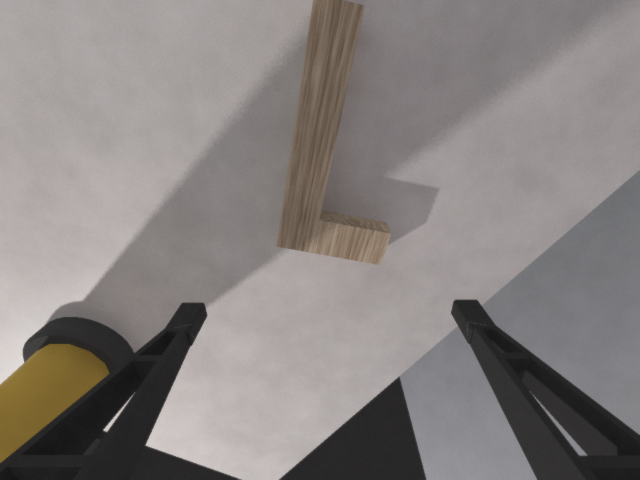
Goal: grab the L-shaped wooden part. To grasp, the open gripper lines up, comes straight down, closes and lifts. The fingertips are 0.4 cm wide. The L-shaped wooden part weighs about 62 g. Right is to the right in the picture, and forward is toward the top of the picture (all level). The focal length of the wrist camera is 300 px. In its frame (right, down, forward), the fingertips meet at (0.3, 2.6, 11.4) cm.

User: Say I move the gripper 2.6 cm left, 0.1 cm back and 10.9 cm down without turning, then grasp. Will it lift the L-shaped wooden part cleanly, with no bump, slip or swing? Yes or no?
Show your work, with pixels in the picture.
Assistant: Open fingertips: (224, 210) and (355, 208)
Their height above the table: 0.9 cm
Way in: clear.
The fingers overlap it by 1.1 cm from their tips.
Width at the pads: 2.7 cm
Once gripped, the pads press on it about 15° from head-on.
Weight: about 62 g
Center of mass: (323, 170), 3.2 cm horizontally from the middle of where it's gripped
The pads can hold that.
Answer: Yes

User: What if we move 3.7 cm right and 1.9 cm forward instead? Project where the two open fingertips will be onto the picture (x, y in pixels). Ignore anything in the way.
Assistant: (300, 267) and (568, 263)
